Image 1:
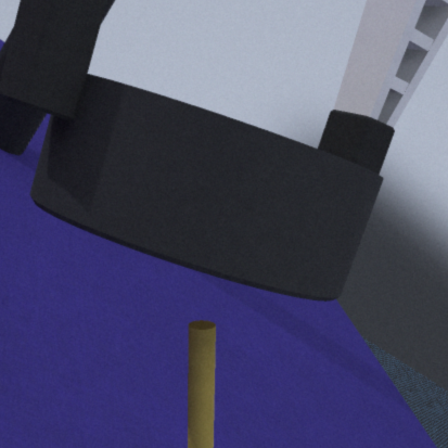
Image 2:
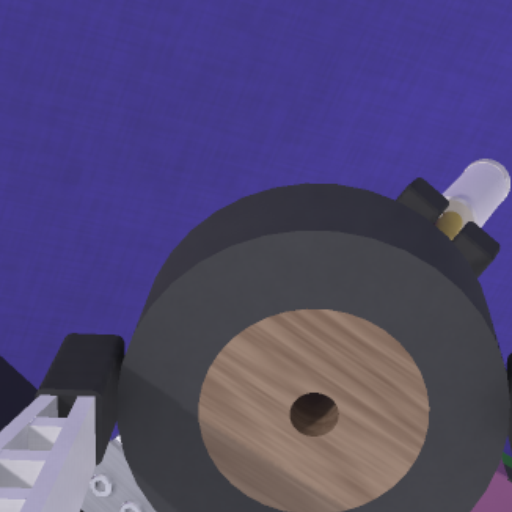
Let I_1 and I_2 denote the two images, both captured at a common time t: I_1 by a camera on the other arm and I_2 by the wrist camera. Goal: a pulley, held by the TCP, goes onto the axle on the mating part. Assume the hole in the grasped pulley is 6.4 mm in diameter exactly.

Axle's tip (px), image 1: (202, 324)
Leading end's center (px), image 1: (186, 247)
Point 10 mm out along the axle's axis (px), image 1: (202, 267)
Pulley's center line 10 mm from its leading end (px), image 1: (206, 186)
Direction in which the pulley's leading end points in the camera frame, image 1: [-0.31, 0.92, 0.23]
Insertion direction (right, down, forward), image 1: [-0.02, 0.92, 0.40]
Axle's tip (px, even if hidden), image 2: (367, 318)
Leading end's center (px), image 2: (317, 347)
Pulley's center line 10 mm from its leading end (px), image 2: (315, 380)
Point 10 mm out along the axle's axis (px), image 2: (346, 341)
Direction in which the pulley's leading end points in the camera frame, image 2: [-0.03, -0.30, 0.95]
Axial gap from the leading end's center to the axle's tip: 13.7 mm
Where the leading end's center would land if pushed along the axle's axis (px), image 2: (347, 315)
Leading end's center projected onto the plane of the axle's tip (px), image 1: (186, 328)

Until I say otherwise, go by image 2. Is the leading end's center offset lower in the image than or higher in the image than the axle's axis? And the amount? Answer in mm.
0.1 mm higher

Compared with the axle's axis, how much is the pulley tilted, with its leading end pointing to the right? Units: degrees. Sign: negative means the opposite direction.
-19

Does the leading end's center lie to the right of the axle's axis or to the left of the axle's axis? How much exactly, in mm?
3.2 mm left

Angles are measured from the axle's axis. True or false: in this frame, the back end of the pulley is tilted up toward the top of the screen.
False
